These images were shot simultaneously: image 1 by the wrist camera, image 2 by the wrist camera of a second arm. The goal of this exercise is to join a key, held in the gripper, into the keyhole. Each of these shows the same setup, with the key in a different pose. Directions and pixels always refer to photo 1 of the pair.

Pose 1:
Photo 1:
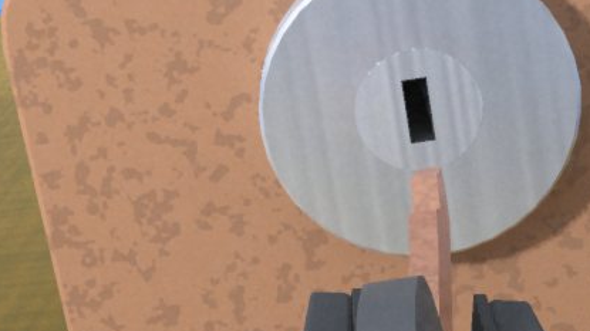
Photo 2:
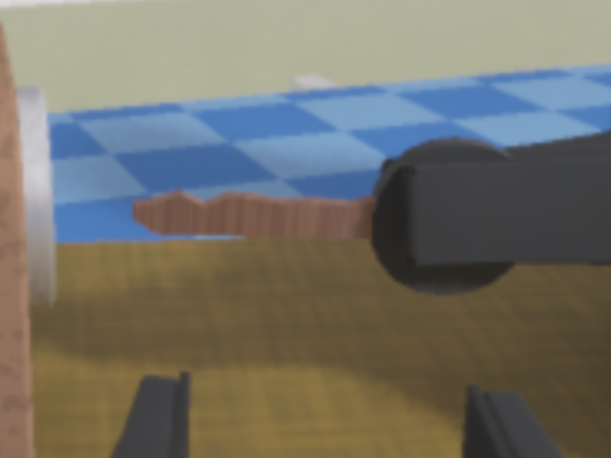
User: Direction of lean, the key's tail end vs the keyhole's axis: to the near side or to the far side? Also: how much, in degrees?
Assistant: Far side, 2 degrees
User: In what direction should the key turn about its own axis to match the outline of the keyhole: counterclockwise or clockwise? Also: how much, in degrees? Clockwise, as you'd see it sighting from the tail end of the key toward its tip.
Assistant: Clockwise, 3 degrees
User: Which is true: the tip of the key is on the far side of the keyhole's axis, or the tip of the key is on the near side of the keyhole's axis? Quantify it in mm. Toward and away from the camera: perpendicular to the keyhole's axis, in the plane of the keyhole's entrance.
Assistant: Far side, 2.6 mm
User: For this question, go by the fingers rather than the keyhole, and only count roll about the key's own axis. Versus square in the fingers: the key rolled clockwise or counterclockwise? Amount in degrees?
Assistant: Counterclockwise, 15 degrees
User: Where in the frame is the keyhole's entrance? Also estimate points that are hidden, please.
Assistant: (418, 110)

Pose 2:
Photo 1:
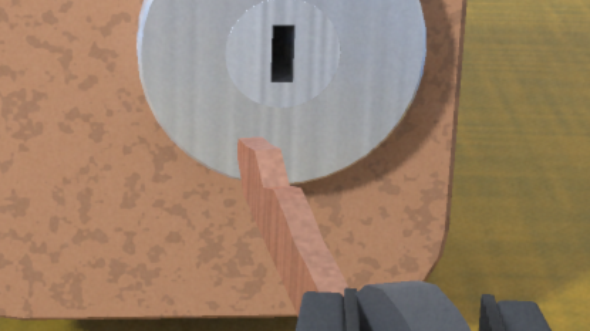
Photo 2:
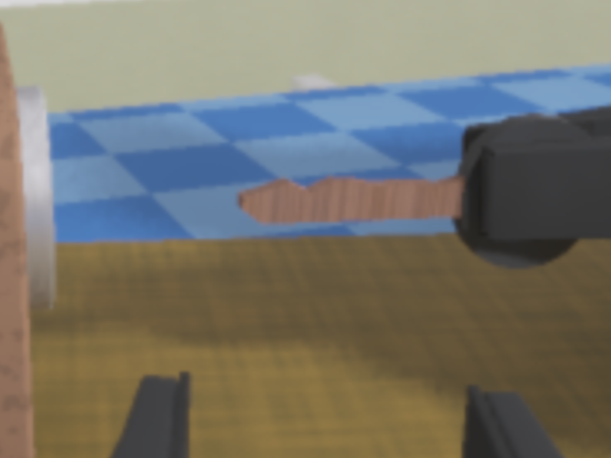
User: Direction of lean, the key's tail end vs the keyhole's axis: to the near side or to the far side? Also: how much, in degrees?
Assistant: Far side, 6 degrees
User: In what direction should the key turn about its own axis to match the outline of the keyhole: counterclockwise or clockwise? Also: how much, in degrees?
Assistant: 0 degrees
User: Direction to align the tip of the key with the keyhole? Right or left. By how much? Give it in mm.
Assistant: Right, 5.4 mm
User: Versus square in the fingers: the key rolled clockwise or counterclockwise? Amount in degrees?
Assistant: Clockwise, 1 degree
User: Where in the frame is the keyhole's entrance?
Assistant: (282, 53)

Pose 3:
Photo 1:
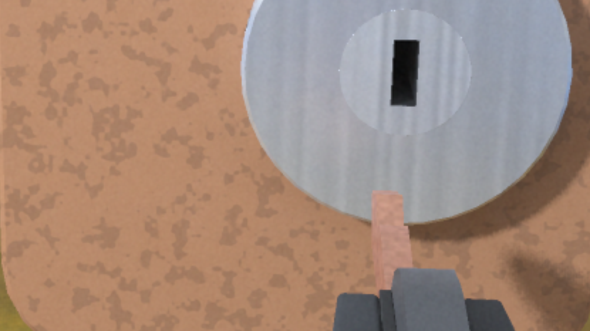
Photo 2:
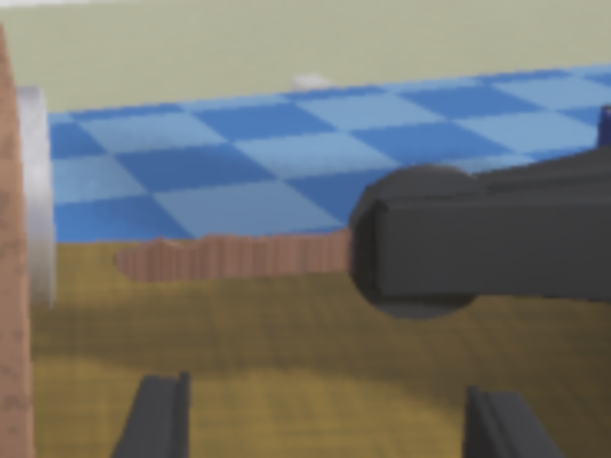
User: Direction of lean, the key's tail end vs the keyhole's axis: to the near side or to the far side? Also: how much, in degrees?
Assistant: 0 degrees
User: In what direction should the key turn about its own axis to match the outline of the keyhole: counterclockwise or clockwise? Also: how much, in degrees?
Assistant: 0 degrees
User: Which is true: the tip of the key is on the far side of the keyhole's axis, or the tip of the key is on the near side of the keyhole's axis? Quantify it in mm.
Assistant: Far side, 8.6 mm
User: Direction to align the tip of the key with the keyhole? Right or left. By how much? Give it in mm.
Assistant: Right, 3.9 mm
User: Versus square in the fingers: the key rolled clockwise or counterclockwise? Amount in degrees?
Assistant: 0 degrees
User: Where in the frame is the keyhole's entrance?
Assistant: (404, 73)

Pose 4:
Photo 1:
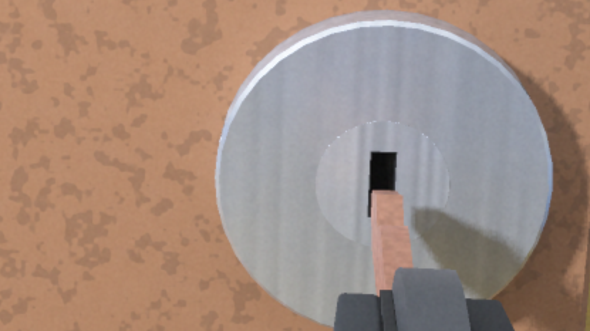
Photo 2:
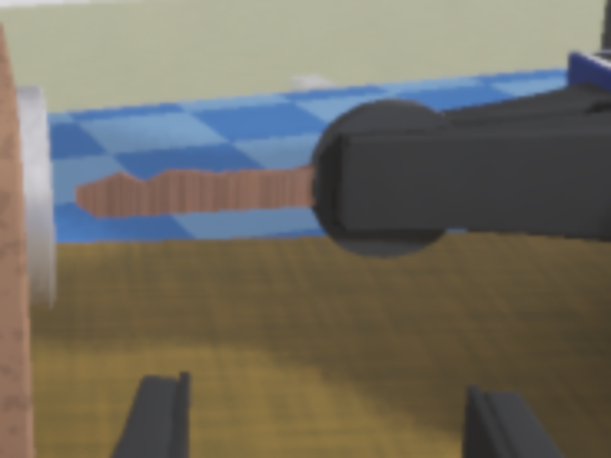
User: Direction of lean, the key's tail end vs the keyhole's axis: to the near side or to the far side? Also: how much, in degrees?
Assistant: 0 degrees
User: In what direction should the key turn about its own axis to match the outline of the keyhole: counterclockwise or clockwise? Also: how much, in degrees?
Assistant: 0 degrees
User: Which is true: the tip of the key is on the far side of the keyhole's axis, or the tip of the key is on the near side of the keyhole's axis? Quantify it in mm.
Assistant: 0.0 mm
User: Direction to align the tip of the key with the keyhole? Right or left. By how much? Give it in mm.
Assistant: 0.0 mm
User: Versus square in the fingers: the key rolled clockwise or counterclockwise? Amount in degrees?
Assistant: 0 degrees
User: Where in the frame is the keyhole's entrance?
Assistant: (382, 184)

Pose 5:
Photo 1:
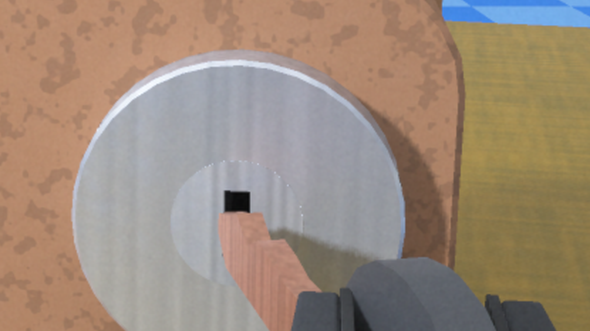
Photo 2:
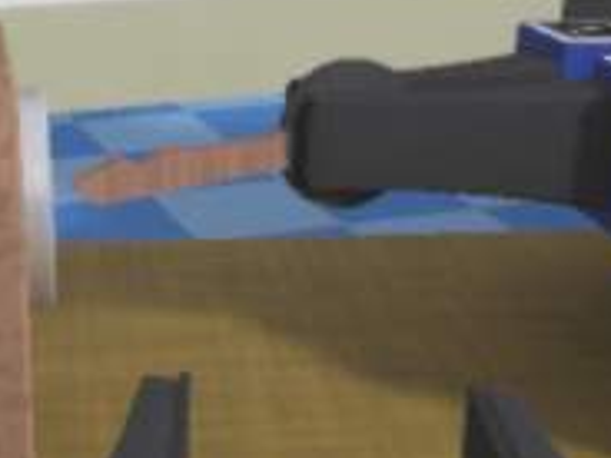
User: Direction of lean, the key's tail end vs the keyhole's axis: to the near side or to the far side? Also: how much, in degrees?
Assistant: Near side, 4 degrees
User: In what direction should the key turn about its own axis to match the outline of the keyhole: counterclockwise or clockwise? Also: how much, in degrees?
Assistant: 0 degrees
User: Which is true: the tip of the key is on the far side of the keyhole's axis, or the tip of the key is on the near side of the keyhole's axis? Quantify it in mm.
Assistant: Near side, 1.5 mm
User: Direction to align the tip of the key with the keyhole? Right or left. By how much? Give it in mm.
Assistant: Right, 0.6 mm
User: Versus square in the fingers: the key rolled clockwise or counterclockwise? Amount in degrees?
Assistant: 0 degrees
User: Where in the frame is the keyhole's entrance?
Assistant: (236, 224)

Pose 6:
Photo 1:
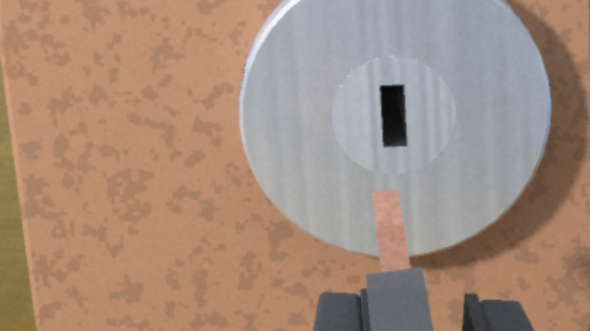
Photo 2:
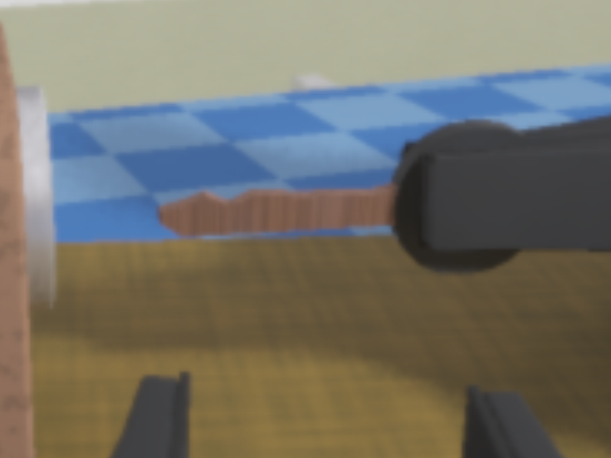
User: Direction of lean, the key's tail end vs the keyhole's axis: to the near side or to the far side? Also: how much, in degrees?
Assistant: 0 degrees
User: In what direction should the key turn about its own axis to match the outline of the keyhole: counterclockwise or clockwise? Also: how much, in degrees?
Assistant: Clockwise, 5 degrees
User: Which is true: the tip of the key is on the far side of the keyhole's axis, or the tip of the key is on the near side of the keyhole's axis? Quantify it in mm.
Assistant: Far side, 2.8 mm
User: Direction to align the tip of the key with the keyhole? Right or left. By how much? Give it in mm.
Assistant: Right, 1.9 mm
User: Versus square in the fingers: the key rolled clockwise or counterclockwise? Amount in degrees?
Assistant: Counterclockwise, 11 degrees
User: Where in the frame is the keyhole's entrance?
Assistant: (393, 115)
